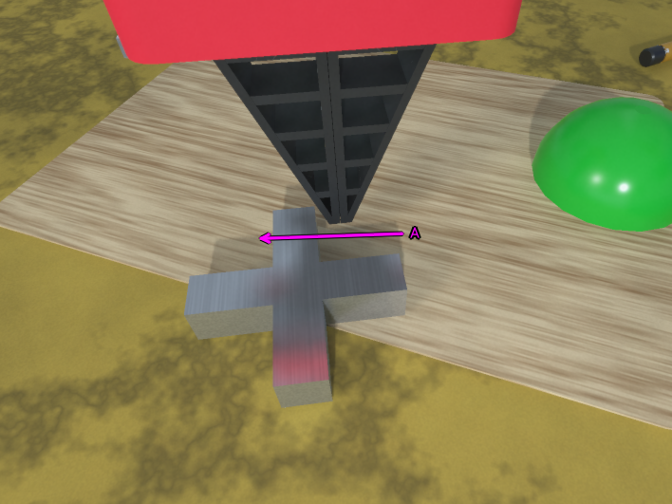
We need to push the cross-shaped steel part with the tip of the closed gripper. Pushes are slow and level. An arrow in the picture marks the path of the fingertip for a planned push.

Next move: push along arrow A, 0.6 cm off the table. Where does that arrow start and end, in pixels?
From [402, 233] to [261, 238]

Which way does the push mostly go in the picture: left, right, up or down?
left

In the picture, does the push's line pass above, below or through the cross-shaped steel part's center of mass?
Above it

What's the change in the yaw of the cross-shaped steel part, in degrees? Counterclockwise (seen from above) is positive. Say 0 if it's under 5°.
37
